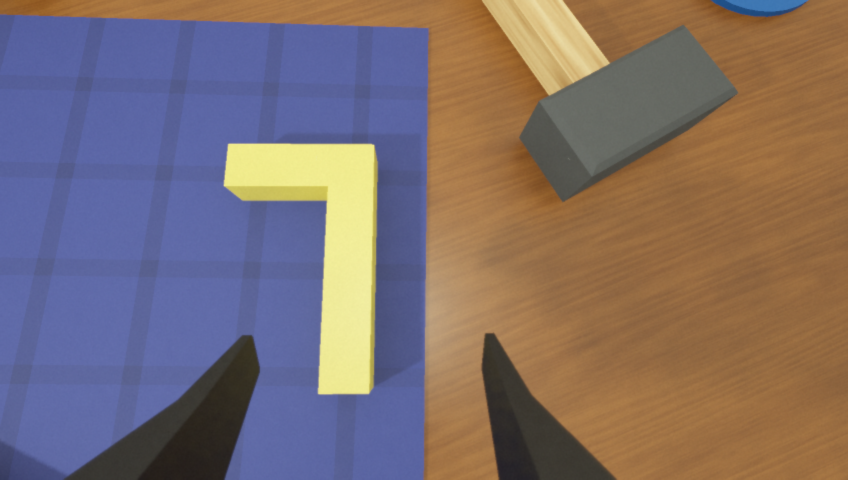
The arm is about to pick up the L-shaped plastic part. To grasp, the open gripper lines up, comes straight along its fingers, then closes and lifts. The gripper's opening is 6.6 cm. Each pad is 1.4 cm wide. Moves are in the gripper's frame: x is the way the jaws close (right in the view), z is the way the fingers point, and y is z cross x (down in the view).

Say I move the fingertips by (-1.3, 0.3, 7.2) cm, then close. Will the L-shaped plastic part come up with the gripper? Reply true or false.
true

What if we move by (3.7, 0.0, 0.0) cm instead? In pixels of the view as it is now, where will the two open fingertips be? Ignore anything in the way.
(382, 350) and (605, 348)

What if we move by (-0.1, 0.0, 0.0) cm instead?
(252, 352) and (478, 350)
